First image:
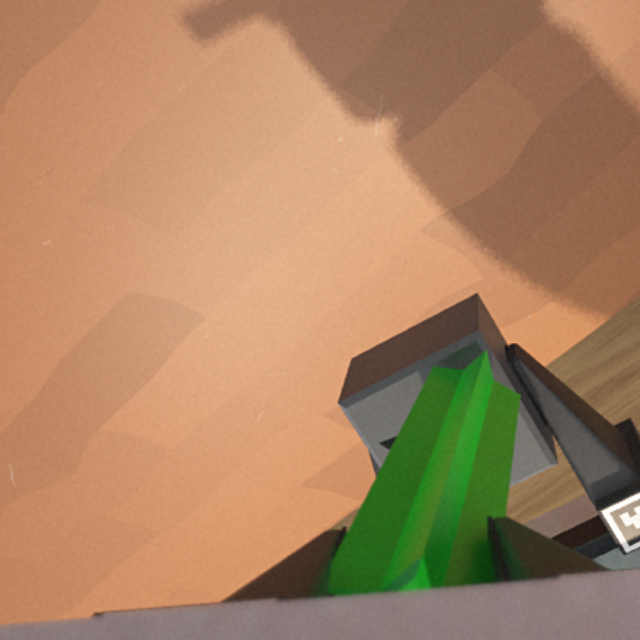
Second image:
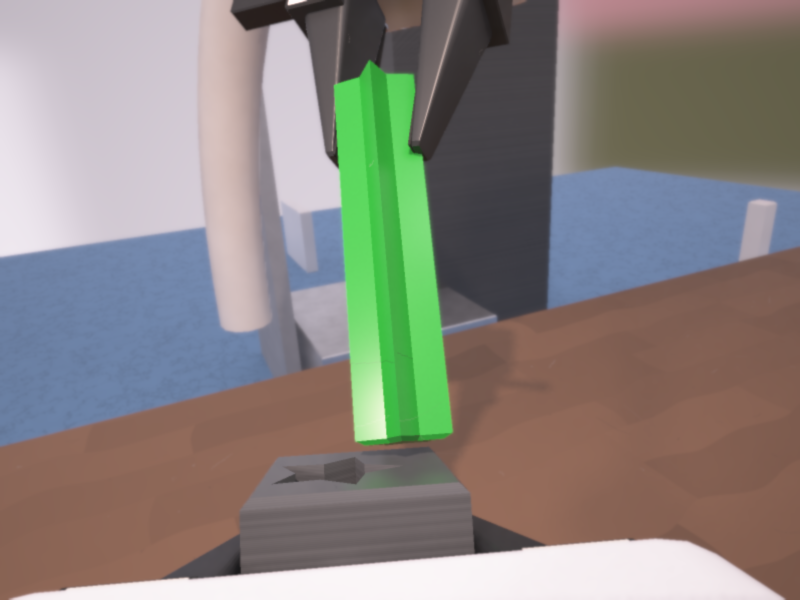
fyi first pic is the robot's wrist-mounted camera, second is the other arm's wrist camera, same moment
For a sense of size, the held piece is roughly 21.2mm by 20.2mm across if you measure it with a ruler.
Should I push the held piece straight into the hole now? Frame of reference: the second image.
Not yet. Swing the held piece's rear end 11 degrees toward the viewer, pivoting on its tip. Twist it 27 degrees anticlockwise, as seen from its rear end. Move the held piece 1.5 cm to the left and 1.0 cm toward the viewer. Then push it straight in.
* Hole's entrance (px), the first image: [436, 449]
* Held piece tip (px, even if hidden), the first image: [472, 393]
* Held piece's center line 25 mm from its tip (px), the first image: [460, 432]
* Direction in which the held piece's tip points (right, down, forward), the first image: [0.10, -0.08, 0.99]
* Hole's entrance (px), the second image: [334, 470]
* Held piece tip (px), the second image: [405, 442]
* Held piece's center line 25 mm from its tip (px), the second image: [396, 333]
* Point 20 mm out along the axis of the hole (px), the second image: [329, 370]
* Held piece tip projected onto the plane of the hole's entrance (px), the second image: [406, 456]
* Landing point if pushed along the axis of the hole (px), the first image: [472, 387]
